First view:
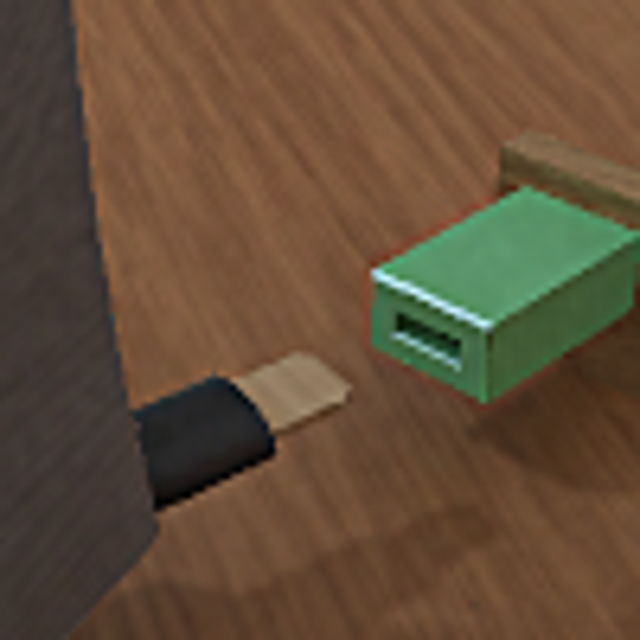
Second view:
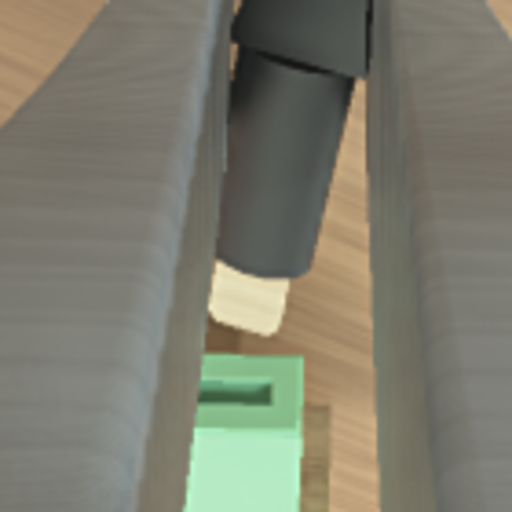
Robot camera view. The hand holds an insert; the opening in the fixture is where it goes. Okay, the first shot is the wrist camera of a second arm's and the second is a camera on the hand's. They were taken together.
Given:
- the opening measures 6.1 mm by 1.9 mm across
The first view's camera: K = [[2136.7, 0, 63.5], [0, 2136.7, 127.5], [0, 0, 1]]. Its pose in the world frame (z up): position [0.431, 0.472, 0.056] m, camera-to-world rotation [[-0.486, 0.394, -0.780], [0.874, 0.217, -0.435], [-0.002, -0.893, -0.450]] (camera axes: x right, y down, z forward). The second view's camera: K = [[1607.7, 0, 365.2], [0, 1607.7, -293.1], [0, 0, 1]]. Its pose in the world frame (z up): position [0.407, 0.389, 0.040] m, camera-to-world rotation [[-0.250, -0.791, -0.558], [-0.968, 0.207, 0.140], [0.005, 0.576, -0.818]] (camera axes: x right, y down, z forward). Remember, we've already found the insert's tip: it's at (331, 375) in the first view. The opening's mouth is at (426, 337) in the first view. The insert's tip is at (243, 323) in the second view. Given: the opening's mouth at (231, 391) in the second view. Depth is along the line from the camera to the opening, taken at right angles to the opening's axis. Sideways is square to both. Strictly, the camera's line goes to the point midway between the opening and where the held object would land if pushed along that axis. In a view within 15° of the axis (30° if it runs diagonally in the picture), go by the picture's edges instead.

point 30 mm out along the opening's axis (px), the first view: (153, 501)
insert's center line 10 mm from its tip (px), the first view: (229, 422)
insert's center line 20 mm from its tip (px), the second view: (279, 148)
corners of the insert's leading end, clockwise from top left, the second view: (219, 310), (270, 326), (267, 336), (215, 320)
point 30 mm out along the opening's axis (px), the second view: (232, 139)
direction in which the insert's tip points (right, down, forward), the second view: [-0.16, 0.81, 0.57]
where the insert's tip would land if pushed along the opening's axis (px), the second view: (242, 401)
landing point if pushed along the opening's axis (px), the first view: (418, 324)

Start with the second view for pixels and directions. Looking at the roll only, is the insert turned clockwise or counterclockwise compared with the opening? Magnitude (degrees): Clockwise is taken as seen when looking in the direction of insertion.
clockwise, 13°

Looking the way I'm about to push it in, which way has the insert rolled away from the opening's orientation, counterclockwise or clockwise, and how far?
Clockwise, 13°.

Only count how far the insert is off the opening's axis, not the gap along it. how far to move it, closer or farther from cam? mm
farther, 0.9 mm

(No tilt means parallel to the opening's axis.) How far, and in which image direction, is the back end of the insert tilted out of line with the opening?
7° to the right

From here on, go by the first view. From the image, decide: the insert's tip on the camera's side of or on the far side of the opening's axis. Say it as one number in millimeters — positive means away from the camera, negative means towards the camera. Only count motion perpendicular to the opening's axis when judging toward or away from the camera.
0.0
